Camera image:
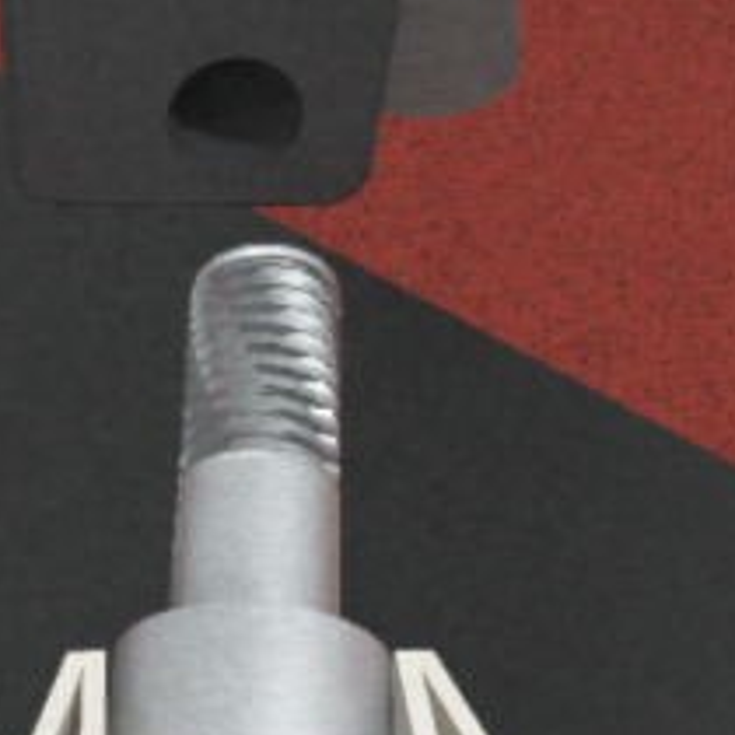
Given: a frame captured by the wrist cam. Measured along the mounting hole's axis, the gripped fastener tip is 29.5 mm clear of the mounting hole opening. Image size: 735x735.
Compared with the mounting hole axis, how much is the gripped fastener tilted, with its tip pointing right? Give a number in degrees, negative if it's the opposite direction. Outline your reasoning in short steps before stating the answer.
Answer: Tip at [265, 290]
30 mm back along its center line: [256, 536]
If it were straight, that would be at [285, 510]
The difference has a component of 31.6 px left
At about 10.77 px/mm, that's 31.6 / 10.77 = 2.9 mm
Its back end leans asin(2.9 / 30) = 6° that way, so its tip points right
Answer: 6

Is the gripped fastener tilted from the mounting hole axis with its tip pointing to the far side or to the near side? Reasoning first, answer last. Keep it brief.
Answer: Tip at [265, 290]
30 mm back along its center line: [256, 536]
If it were straight, that would be at [285, 510]
The difference has a component of 26.7 px to the far side
At about 6.67 px/mm, that's 26.7 / 6.67 = 4.0 mm
Its back end leans asin(4.0 / 30) = 8° that way, so its tip points to the near side
Answer: Near side

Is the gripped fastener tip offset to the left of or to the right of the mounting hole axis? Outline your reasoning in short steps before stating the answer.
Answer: Tip at [265, 290], mounting hole at [235, 118]
Gap along the axis ≈ 29.5 mm
Pushed straight in, it lands at [250, 122]
Its miss has a component of 14.6 px right
Scale that way ≈ 8.5 px/mm
Offset = 14.6 / 8.5 = 1.7 mm
Answer: Right

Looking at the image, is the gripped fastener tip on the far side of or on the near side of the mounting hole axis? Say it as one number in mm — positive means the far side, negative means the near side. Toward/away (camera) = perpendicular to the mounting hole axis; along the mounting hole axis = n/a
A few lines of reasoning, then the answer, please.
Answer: Tip at [265, 290], mounting hole at [235, 118]
Gap along the axis ≈ 29.5 mm
Pushed straight in, it lands at [250, 122]
Its miss has a component of 5.8 px to the far side
Scale that way ≈ 7.07 px/mm
Offset = 5.8 / 7.07 = 0.8 mm
Answer: 0.8

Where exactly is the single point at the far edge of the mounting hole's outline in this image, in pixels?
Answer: [240, 174]

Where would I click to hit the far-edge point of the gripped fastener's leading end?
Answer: [270, 333]

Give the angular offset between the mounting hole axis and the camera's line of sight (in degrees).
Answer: 36 deg
